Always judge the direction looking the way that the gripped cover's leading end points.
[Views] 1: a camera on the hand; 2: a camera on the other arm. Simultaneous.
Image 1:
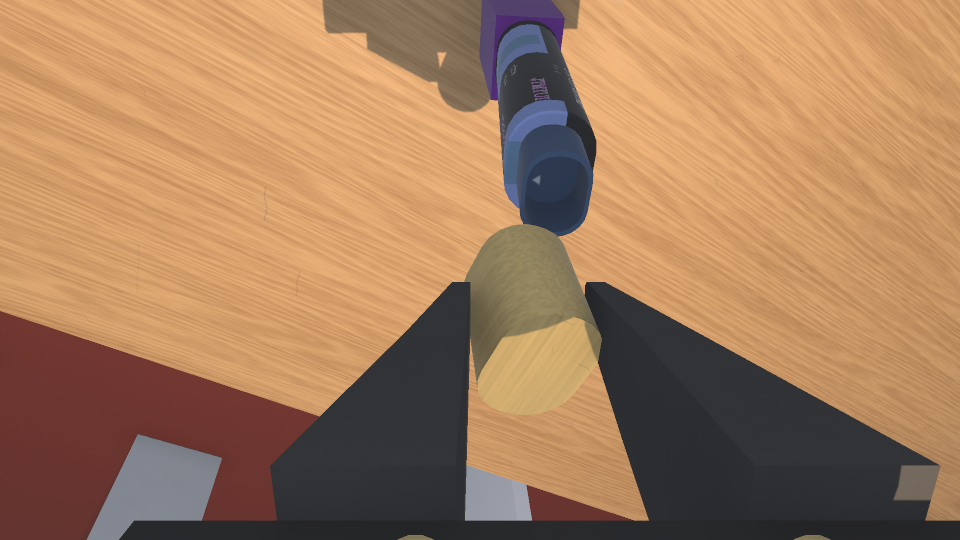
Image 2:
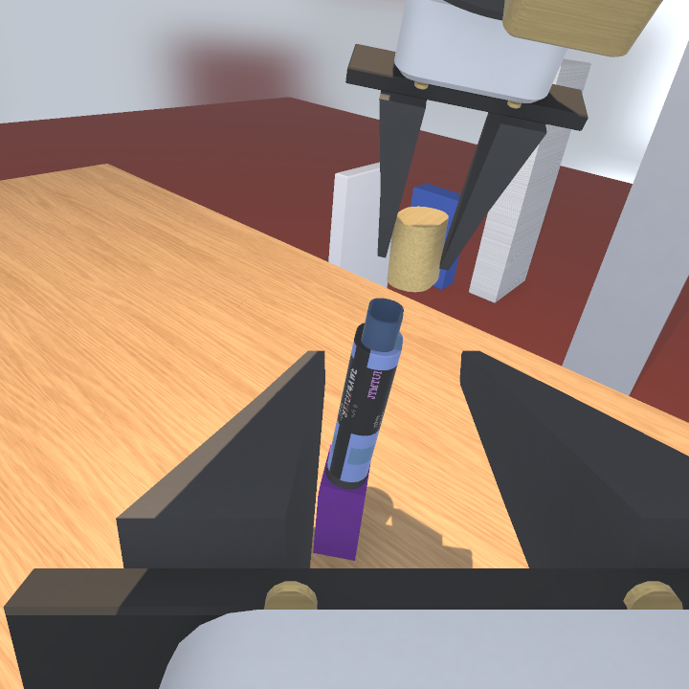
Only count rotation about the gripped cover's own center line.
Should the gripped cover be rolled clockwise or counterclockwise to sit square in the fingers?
Counterclockwise
